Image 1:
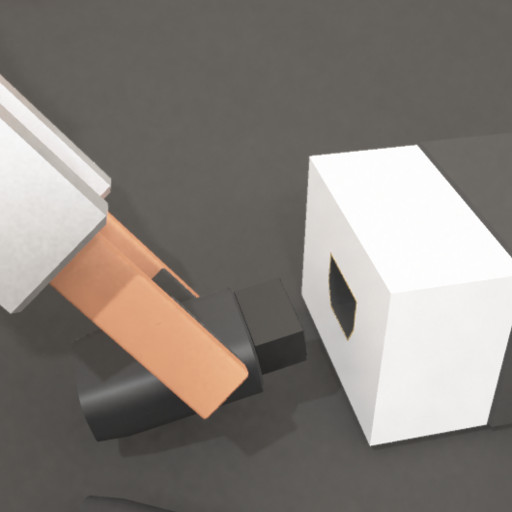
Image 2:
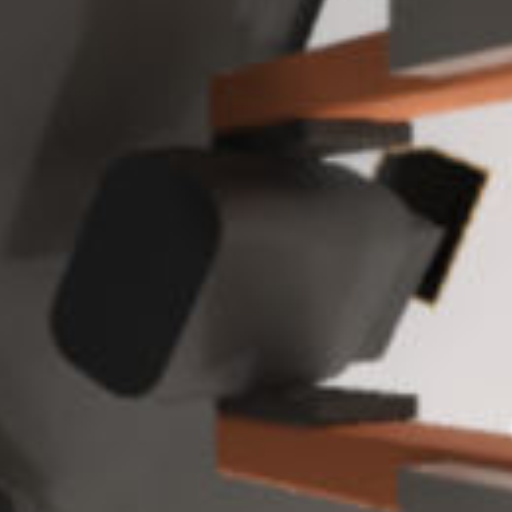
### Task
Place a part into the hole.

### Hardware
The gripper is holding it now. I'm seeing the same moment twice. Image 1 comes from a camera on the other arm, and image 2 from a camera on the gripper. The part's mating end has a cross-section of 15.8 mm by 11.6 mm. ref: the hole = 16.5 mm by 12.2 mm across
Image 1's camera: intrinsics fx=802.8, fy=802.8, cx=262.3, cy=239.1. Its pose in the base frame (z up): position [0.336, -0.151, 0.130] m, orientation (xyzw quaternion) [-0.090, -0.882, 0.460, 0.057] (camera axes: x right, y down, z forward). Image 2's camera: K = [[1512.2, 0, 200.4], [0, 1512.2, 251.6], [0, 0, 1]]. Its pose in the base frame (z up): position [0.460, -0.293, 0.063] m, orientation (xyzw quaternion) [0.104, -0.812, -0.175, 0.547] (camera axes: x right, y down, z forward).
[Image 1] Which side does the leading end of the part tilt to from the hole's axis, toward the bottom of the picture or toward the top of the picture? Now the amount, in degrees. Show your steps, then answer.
Leading end at [295, 322]
30 mm back along its center line: [152, 368]
If it were straight, that would be at [146, 344]
The difference has a component of 25.3 px toward the bottom of the picture
At about 5.13 px/mm, that's 25.3 / 5.13 = 4.9 mm
Its rear end leans asin(4.9 / 30) = 9° that way, so its leading end points toward the top of the picture
So: Up, 9°
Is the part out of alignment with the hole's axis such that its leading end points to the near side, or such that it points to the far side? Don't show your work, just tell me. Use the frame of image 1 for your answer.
Near side
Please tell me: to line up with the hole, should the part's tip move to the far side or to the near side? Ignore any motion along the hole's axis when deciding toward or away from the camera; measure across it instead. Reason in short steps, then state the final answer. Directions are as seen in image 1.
Image 1: leading end at [295, 322], hole at [341, 300]
Image 2: leading end at [370, 270], hole at [412, 218]
Let g be the gap along the axis, d the offset away from image 1's camera, and s the offset downward in image 1
s ≈ 3.2 mm
In image 1 it looks 9.8 mm out along the axis: 0.96 g + 0.29 d = 9.8
In image 2 it looks 5.1 mm across the axis (down is positive): -0.98 d + 0.22 s = 5.1
Solving: g = 11.6 mm, d = -4.5 mm
So: Far side
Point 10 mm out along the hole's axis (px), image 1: [295, 306]
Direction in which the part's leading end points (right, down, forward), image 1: [0.95, -0.29, 0.12]
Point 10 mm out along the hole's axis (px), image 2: [389, 221]
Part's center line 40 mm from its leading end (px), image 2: [157, 275]
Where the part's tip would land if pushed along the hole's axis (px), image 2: [399, 264]
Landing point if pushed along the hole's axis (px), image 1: [349, 314]
